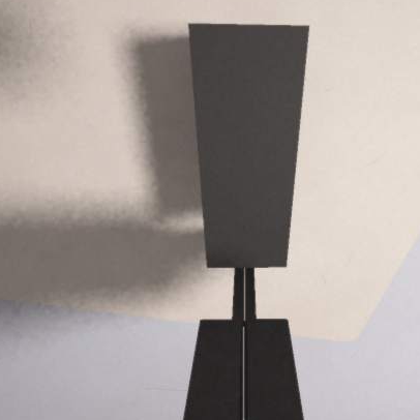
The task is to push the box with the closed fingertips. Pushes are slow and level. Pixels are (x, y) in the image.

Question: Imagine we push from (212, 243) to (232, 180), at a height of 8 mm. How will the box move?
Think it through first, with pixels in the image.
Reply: In the image, it goes mostly up.
The center of mass is at (247, 147). Projected to the push's height, it's at (247, 136).
The push's line passes through the center of mass.
Pushing up, through the center of mass, slides it with almost no turn.
Answer: It slides along with almost no turn.
